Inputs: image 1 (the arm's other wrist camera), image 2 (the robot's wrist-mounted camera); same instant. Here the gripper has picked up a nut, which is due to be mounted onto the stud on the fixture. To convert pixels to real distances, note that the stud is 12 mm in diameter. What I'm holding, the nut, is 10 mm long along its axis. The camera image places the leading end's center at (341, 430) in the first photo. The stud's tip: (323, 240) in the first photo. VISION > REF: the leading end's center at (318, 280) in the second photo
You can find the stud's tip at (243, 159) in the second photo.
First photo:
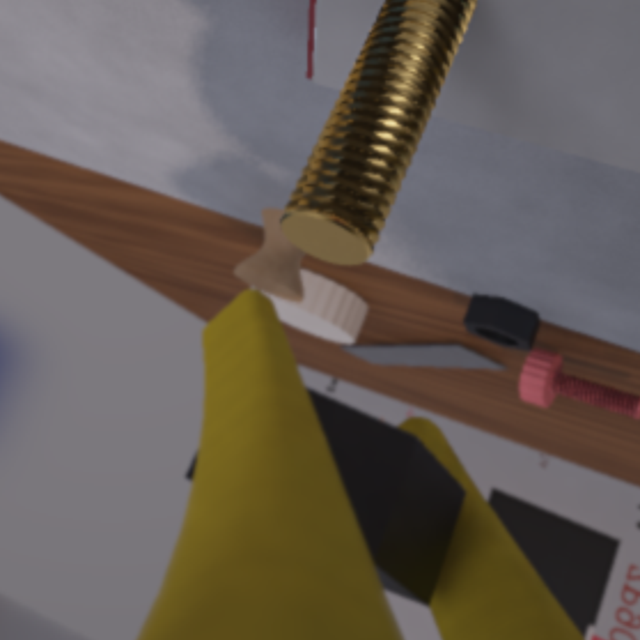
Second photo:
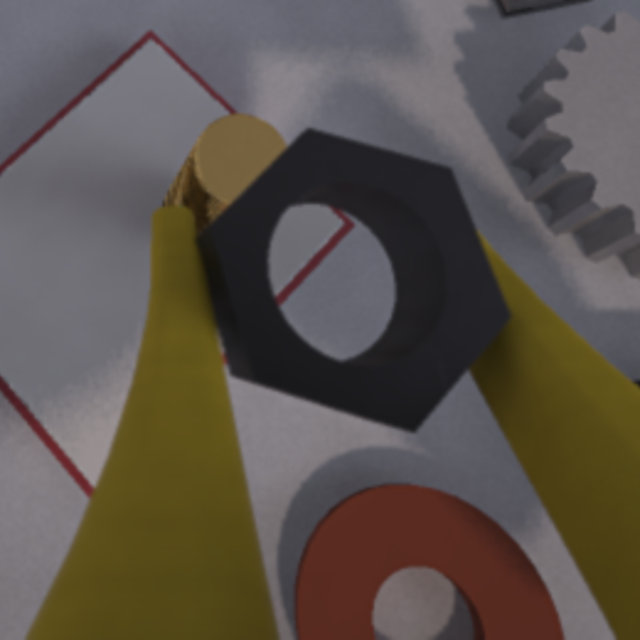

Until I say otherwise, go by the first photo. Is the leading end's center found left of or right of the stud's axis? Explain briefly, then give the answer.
Leading end at (341, 430), stud at (323, 240)
Gap along the axis ≈ 23.2 mm
Pushed straight on, it lands at (423, 223)
Its miss has a component of 84.8 px right
Scale that way ≈ 9.37 px/mm
Offset = 84.8 / 9.37 = 9.1 mm
Final answer: Right
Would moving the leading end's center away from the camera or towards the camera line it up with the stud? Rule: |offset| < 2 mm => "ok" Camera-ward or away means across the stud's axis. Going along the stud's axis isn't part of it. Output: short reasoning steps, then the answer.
The first photo: leading end at (341, 430), stud at (323, 240)
The second photo: leading end at (318, 280), stud at (243, 159)
Let g be the gap along the axis, d the offset away from the first photo's camera, and s the offset to the right in the first photo
s ≈ 9.1 mm
In the first photo it looks 15.3 mm out along the axis: 0.9 g + 0.43 d - 0.02 s = 15.3
In the second photo it looks 11.3 mm across the axis (right is positive): -0.99 d - 0.15 s = 11.3
Solving: g = 23.3 mm, d = -12.8 mm
Final answer: Away
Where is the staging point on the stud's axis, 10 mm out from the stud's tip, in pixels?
(291, 311)
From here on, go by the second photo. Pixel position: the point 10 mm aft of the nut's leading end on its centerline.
(356, 270)
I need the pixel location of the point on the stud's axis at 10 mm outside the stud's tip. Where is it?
(260, 138)
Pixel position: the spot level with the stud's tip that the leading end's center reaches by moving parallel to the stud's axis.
(260, 295)
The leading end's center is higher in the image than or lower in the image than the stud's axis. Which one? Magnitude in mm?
15.7 mm lower
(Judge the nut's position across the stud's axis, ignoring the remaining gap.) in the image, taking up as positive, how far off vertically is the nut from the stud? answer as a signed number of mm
-15.7 mm
